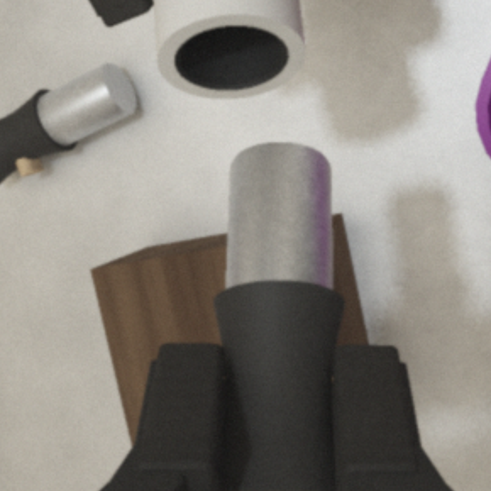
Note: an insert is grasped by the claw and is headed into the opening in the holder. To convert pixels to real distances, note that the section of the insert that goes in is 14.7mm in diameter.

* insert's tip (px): (280, 165)
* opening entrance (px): (231, 59)
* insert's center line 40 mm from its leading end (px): (277, 440)
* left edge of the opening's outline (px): (178, 64)
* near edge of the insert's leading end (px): (279, 141)
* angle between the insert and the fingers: 38°
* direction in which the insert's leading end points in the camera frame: [0.00, -0.91, 0.41]
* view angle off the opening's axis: 56°
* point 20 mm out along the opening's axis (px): (242, 177)
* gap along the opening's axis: 17.9 mm
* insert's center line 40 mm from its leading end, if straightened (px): (309, 439)
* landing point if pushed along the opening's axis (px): (269, 61)
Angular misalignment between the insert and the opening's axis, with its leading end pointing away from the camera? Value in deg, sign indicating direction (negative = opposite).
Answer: 0
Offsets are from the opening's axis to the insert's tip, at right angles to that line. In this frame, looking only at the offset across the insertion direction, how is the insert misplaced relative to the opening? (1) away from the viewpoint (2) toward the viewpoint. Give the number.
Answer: 1
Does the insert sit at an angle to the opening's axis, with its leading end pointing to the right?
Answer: yes
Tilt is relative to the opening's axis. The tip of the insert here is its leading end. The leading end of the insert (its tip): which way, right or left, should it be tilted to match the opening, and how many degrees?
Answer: Left, 6°
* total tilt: 6°
